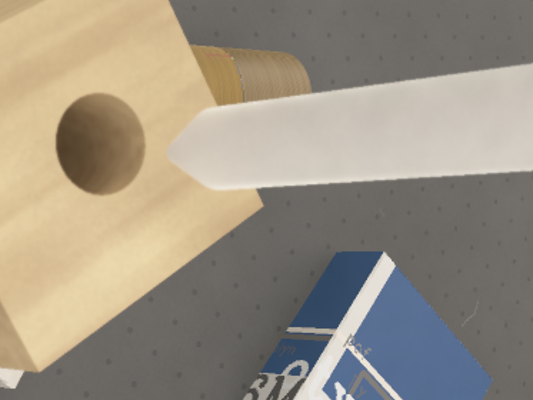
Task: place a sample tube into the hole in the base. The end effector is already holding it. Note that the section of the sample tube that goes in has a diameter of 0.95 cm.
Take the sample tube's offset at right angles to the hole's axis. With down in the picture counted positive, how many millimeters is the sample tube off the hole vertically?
2 mm
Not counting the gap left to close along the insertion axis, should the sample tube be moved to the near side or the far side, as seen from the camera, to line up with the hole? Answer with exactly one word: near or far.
far
